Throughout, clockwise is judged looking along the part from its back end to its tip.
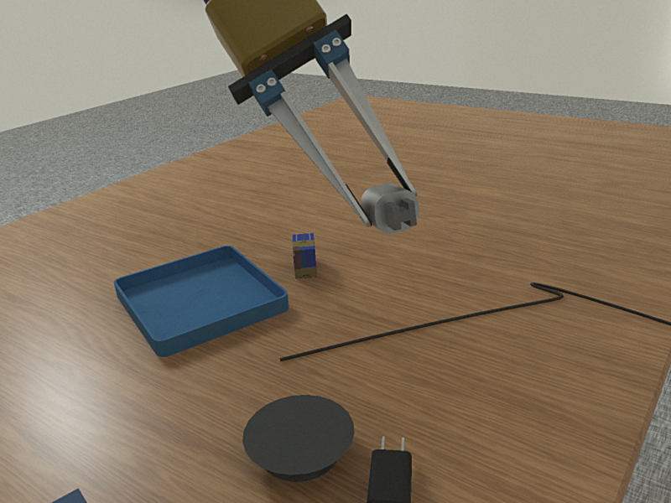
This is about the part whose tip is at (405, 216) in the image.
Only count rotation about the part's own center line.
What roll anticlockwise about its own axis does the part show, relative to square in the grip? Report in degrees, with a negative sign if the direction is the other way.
21

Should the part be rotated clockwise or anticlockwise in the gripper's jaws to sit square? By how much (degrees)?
21° clockwise
